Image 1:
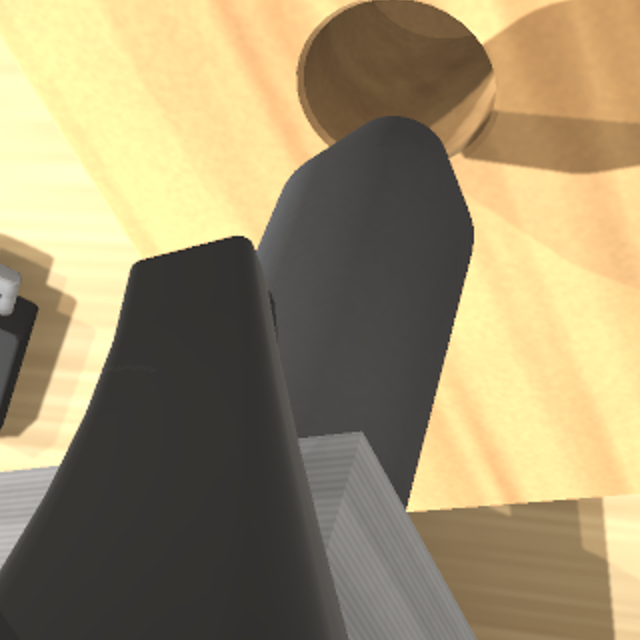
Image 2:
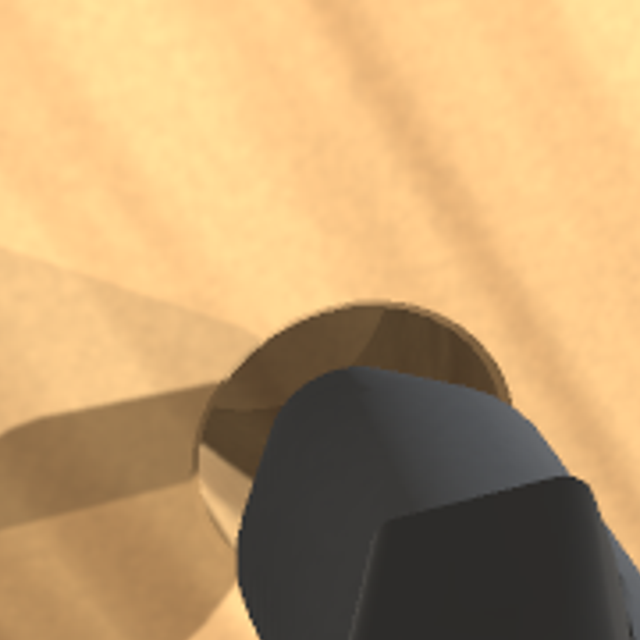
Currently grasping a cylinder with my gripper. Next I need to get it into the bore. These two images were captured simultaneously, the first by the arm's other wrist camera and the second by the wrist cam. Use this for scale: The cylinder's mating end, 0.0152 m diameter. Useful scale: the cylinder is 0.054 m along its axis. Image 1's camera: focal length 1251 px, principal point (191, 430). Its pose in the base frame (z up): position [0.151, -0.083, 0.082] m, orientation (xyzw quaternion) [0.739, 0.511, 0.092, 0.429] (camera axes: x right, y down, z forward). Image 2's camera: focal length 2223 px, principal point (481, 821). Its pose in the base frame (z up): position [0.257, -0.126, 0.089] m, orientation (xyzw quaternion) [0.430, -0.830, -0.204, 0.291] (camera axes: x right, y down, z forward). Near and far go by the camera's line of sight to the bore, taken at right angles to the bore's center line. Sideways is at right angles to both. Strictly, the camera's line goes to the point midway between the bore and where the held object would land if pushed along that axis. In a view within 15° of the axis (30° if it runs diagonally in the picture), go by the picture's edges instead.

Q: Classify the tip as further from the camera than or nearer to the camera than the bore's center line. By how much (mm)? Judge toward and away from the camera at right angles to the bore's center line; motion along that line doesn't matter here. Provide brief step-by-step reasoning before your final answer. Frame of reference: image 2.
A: Image 2: tip at (350, 445), bore at (356, 458)
Image 1: tip at (397, 158), bore at (396, 90)
Let g be the gap along the axis, d the offset away from image 2's camera, and s the offset to the right in image 2
s ≈ 0.0 mm
In image 2 it looks -0.7 mm out along the axis: 0.53 g + 0.85 d = -0.7
In image 1 it looks 4.9 mm out along the axis: 0.57 g - 0.68 d + 0.46 s = 4.9
Solving: g = 4.4 mm, d = -3.5 mm
Answer: 3.5 mm nearer
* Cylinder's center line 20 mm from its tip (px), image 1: (340, 327)
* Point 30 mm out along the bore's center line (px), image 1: (304, 346)
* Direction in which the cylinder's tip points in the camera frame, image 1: [0.30, -0.73, 0.61]
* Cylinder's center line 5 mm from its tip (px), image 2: (379, 496)
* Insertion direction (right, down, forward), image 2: [-0.31, -0.59, 0.75]
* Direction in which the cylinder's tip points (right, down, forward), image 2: [-0.31, -0.59, 0.75]
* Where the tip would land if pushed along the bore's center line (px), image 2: (326, 403)
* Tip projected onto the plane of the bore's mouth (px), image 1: (408, 127)
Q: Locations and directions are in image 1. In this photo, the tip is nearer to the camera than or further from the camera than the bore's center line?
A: Further
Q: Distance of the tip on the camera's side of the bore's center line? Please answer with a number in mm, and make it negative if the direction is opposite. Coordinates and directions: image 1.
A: -3.0
